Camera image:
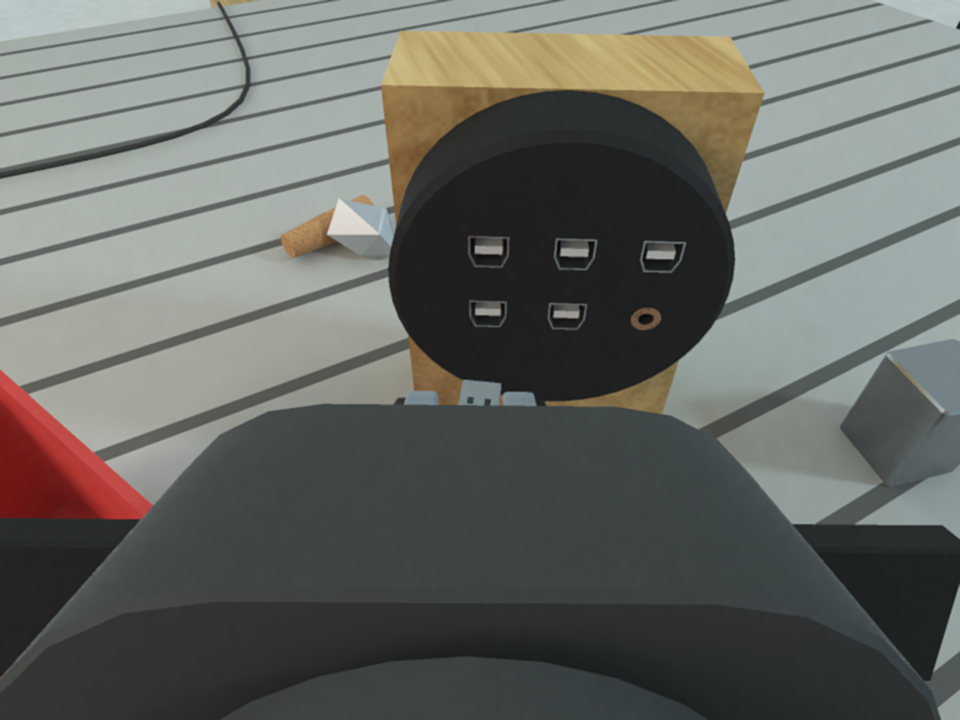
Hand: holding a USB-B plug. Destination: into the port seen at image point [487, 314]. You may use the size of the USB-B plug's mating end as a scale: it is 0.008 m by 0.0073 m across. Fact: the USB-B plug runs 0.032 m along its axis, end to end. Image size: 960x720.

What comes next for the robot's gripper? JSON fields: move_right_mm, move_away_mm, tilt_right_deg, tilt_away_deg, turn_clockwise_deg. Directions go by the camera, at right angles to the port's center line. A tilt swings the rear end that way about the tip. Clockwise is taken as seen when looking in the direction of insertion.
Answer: {"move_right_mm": 0.3, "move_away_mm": 7.1, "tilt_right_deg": 4, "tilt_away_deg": 0, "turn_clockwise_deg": -1}

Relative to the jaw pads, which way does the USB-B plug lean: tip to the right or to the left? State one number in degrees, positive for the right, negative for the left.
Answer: 7
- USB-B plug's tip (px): (481, 392)
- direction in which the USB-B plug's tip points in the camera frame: [0.12, -0.71, 0.70]

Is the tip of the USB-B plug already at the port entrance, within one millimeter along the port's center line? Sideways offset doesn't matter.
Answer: no
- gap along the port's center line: 33.0 mm
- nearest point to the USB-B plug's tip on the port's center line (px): (482, 413)
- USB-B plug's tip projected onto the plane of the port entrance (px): (487, 292)
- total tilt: 4°
